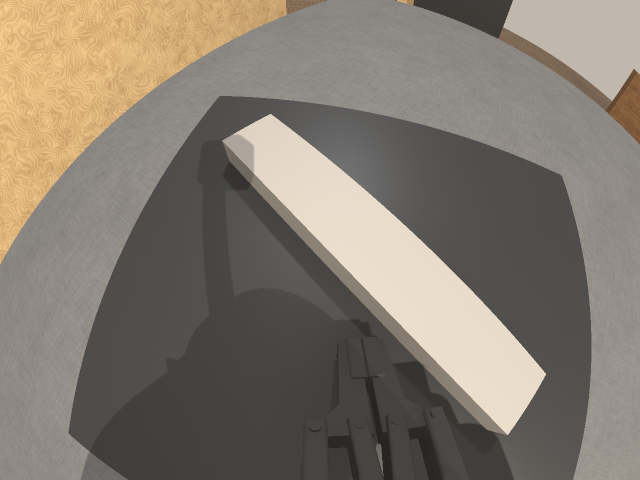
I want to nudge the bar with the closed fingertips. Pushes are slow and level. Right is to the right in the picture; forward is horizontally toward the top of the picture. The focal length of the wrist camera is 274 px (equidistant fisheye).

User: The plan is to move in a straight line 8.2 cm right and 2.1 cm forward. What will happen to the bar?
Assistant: It slides, and turns counterclockwise by about 25° (seen from above).

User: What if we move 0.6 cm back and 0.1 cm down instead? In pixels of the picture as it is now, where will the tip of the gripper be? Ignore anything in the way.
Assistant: [359, 360]
